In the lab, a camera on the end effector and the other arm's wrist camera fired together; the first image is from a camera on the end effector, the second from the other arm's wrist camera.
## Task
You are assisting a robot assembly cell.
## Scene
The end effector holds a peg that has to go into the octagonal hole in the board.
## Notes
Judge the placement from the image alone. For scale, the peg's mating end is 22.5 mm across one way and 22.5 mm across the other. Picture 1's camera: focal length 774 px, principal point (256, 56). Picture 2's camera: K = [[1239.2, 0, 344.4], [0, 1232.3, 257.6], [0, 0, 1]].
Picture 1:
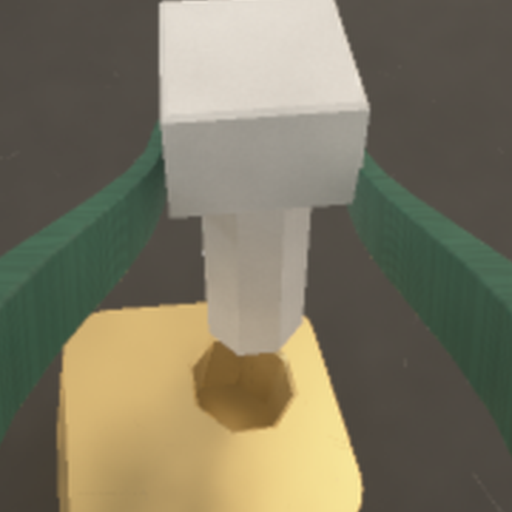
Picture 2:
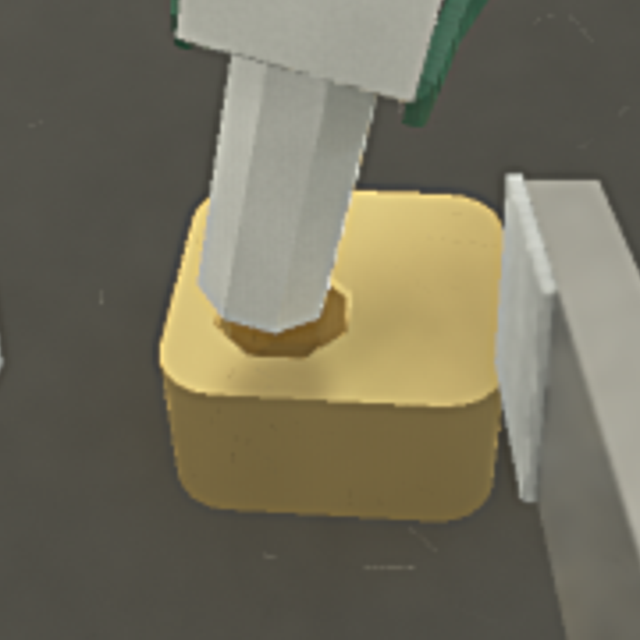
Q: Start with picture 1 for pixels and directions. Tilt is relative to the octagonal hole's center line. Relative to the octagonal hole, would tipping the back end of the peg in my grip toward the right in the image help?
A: Yes
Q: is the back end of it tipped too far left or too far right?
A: left
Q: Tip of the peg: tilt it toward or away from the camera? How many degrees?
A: Toward, 6°
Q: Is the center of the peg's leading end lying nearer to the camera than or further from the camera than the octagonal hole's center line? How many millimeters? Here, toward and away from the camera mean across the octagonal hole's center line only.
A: Further, 8.7 mm
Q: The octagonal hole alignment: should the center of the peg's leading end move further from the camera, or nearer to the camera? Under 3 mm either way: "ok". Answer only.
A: Nearer
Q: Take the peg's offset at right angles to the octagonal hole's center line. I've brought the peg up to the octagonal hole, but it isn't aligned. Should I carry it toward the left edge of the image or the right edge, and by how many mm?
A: The right edge, 2.5 mm
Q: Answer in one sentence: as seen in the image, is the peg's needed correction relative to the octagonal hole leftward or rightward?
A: Its needed correction is rightward.
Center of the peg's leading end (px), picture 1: (253, 311)
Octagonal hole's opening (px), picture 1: (243, 379)
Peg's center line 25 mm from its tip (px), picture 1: (254, 246)
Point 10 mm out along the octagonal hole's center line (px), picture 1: (250, 355)
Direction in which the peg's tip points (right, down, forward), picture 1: [-0.01, 0.78, 0.62]
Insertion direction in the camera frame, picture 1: [-0.19, 0.80, 0.57]
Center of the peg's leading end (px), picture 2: (264, 284)
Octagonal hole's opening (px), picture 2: (283, 308)
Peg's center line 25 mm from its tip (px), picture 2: (285, 177)
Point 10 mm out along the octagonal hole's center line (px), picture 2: (281, 271)
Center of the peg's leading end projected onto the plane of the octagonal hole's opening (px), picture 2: (268, 341)
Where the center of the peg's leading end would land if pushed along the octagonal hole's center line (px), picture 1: (242, 346)
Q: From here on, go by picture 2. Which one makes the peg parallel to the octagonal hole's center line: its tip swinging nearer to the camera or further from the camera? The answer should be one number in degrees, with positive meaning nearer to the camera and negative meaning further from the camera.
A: 1
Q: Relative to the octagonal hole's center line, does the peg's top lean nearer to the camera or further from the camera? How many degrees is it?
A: Nearer, 1°
